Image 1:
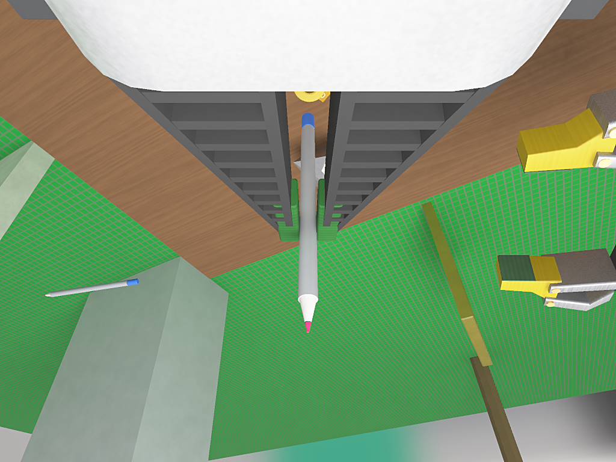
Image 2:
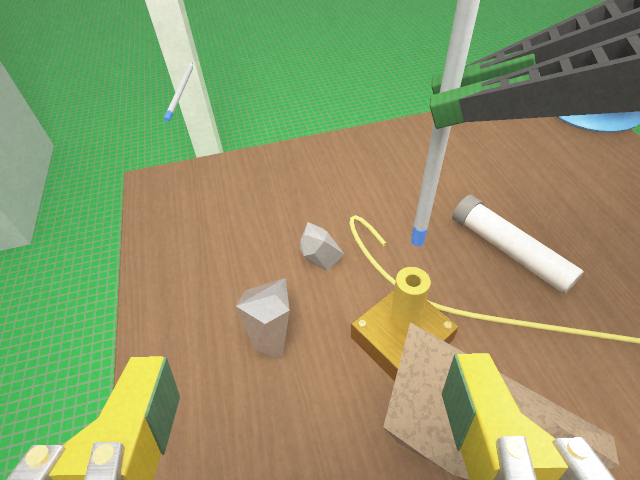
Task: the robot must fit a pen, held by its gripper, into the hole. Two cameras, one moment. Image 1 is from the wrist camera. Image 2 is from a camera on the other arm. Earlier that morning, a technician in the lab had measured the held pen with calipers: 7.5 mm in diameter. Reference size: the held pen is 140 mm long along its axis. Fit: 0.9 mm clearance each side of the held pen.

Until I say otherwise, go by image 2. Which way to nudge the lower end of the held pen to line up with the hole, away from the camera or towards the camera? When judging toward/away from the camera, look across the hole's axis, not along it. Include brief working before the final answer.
Image 2: leading end at [417, 242], hole at [413, 280]
Image 1: leading end at [307, 117], hole at [309, 87]
Let g be the gap along the axis, d the offset away from image 2's camera, and s the offset to the right in image 2
s ≈ -2.3 mm
In image 2 it looks 21.2 mm out along the axis: 0.59 g + 0.81 d + 0.01 s = 21.2
In image 1 it looks -2.4 mm across the axis (right is positive): -0.99 d + 0.17 s = -2.4
Solving: g = 33.2 mm, d = 2.0 mm
=> towards

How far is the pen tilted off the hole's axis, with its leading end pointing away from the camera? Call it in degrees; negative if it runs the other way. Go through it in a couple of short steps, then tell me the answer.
Leading end at [417, 242]
50 mm back along its center line: [432, 172]
If it were straight, that would be at [431, 175]
The difference has a component of 2.5 px away from the camera
At about 1.35 px/mm, that's 2.5 / 1.35 = 1.9 mm
Its back end leans asin(1.9 / 50) = 2° that way, so its leading end points towards the camera
=> -2

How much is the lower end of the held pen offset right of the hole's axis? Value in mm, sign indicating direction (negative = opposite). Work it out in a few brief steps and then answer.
Leading end at [417, 242], hole at [413, 280]
Gap along the axis ≈ 33.0 mm
Pushed straight in, it lands at [410, 276]
Its miss has a component of 3.8 px left
Scale that way ≈ 1.64 px/mm
Offset = 3.8 / 1.64 = 2.3 mm
=> -2.3

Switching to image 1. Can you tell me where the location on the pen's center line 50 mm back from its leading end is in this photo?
[307, 170]

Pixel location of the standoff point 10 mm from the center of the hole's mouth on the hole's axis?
[310, 94]

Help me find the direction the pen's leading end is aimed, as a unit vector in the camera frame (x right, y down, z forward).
[0.00, -0.74, 0.67]

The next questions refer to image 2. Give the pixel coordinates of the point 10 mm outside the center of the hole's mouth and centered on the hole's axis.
[415, 270]

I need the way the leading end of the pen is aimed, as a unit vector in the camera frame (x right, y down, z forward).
[0.03, 0.68, 0.74]

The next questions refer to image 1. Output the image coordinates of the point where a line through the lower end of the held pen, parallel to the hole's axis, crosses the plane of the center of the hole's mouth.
[306, 90]
